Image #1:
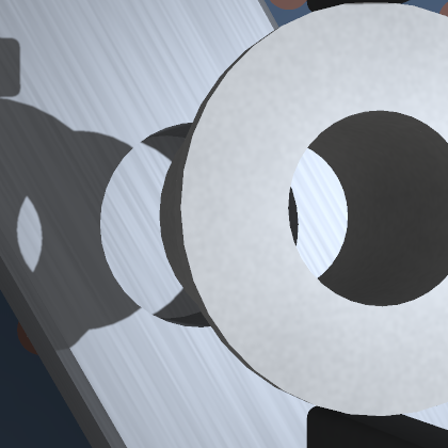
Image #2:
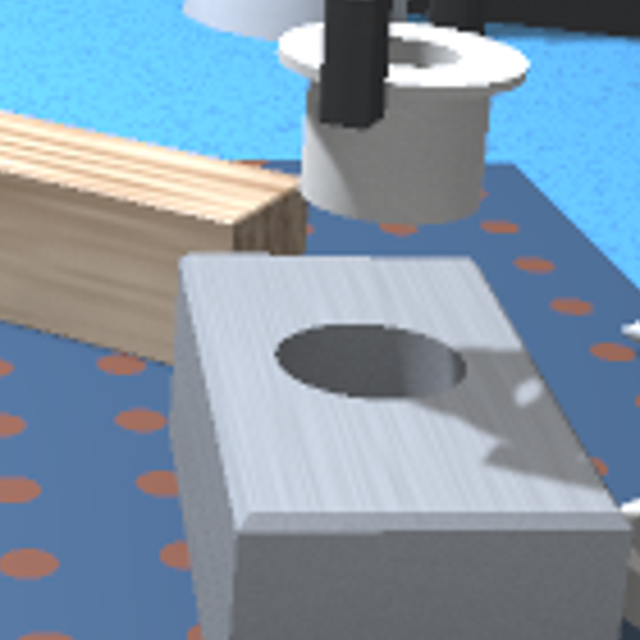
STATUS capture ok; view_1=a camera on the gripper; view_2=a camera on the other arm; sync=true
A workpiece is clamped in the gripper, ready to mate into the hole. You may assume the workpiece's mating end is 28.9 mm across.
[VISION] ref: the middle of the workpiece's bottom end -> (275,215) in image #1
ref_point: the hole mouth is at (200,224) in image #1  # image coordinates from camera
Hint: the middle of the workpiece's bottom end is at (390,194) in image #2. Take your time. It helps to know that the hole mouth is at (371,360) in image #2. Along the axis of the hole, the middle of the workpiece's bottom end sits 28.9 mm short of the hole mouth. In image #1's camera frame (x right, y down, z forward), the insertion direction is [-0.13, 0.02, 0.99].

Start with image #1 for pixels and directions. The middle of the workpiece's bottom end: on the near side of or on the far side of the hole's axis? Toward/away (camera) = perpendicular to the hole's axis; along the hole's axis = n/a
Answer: Near side
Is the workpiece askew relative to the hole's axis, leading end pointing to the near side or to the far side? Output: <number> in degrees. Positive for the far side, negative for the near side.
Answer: 0
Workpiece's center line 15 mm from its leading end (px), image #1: (336,211)
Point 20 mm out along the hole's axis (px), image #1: (252,220)
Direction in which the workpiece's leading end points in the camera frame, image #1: [-0.13, 0.01, 0.99]
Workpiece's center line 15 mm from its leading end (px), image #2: (398,104)
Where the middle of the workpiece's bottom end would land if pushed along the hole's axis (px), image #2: (374,362)
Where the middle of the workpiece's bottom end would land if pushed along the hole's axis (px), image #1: (195,222)
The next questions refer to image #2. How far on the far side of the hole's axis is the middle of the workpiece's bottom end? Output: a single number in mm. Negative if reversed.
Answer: -0.6
